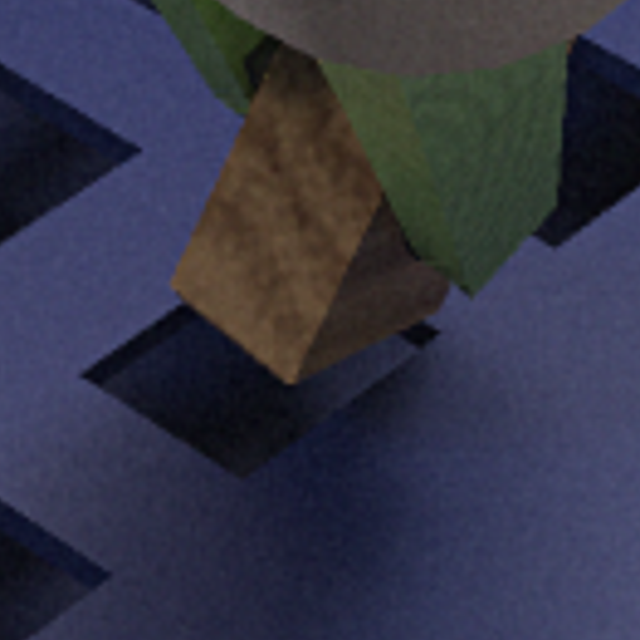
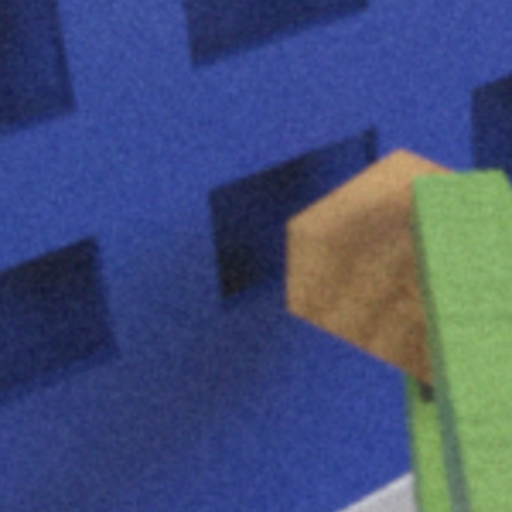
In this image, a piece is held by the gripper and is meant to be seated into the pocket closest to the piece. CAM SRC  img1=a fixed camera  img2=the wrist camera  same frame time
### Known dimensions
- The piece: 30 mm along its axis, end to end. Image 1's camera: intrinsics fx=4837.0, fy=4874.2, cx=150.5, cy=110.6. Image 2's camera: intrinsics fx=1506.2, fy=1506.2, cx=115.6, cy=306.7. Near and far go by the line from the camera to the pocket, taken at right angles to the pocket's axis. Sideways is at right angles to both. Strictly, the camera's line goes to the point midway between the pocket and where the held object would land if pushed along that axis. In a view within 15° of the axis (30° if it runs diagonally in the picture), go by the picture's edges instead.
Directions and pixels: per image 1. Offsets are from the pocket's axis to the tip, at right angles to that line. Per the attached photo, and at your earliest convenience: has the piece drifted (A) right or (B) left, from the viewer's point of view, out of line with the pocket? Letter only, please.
A
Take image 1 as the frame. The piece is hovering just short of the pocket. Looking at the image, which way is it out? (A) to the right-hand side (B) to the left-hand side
A
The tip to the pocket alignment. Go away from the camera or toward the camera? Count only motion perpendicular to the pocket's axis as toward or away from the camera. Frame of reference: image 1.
Toward
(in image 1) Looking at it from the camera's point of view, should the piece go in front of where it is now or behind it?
front
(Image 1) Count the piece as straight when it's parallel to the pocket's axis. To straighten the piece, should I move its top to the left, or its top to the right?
Top to the left
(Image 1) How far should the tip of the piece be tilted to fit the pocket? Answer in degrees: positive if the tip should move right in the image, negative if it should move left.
+16°
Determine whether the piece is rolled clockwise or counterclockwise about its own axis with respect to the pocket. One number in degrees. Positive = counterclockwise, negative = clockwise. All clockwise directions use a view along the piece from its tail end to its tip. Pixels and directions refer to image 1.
+1
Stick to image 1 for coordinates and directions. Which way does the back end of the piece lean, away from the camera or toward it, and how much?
Away from the camera, 7 degrees.
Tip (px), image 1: x=301, y=308
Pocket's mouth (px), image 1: x=262, y=353
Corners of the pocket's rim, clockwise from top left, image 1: x=78, y=374, x=280, y=234, x=442, y=332, x=242, y=480
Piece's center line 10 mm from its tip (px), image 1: x=355, y=195
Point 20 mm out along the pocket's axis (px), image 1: x=289, y=127
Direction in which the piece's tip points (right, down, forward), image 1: [-0.35, 0.79, 0.51]
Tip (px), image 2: x=337, y=226
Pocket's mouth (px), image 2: x=299, y=219
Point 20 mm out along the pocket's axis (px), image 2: x=417, y=285
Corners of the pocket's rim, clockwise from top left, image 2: x=207, y=190, x=376, y=125, x=384, y=245, x=223, y=313
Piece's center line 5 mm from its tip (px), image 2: x=374, y=243
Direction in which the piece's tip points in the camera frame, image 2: [-0.70, -0.40, 0.59]
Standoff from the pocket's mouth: 0.003 m
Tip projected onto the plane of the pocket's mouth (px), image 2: x=321, y=217
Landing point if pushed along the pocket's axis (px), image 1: x=297, y=340
